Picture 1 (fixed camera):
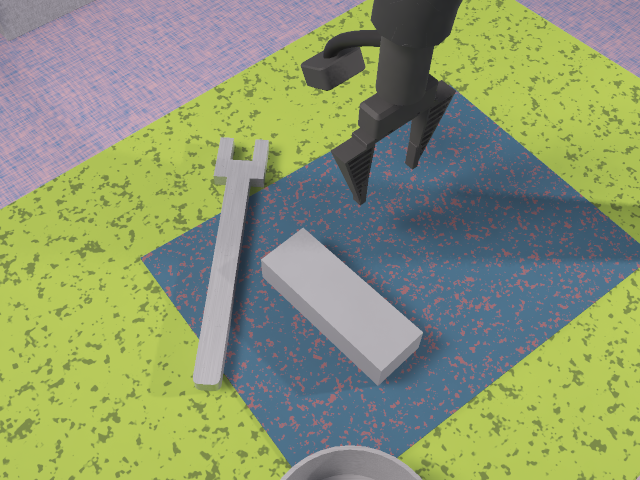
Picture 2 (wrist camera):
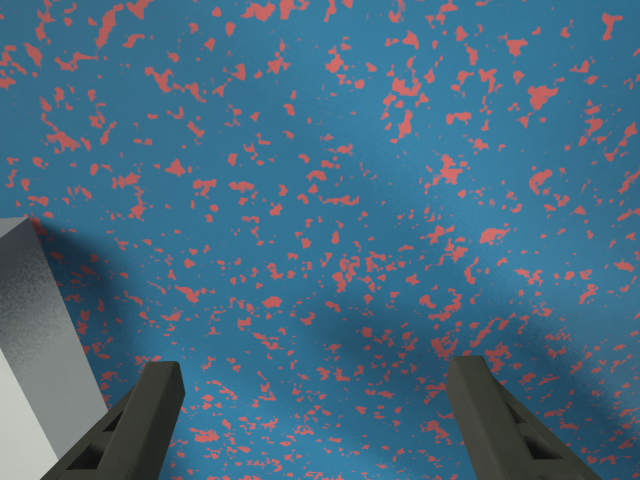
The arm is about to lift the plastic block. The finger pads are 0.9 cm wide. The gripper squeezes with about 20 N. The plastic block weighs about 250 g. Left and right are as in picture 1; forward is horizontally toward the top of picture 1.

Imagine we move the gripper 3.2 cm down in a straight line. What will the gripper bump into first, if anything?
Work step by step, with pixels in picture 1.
Path of the gripper's tip: [385, 182] to [382, 201]
Height above the table: 5.1 cm to 1.9 cm
Nothing is in the way.
Answer: Nothing
